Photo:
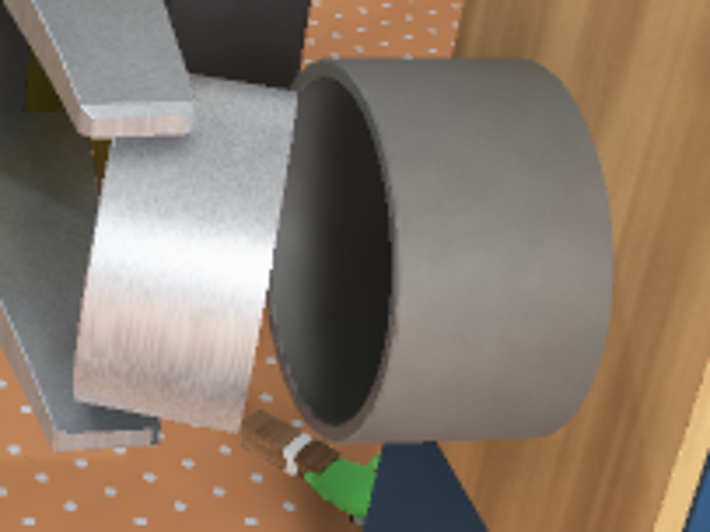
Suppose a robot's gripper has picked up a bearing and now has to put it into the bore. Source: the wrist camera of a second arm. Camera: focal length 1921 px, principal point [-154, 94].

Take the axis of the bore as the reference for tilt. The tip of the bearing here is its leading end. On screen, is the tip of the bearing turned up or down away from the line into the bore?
down

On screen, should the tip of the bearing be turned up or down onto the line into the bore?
up

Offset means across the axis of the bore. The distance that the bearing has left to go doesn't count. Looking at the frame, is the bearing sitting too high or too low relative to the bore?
Too low

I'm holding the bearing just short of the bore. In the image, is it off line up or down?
down

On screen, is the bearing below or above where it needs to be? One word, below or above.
below

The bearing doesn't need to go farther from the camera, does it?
Yes, it does.

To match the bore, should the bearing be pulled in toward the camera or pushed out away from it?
Pushed out

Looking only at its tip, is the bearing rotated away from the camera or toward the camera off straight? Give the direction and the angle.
Toward the camera, 18°

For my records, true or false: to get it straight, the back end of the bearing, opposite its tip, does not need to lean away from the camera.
True

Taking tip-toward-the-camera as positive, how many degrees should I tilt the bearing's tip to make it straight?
-18 degrees
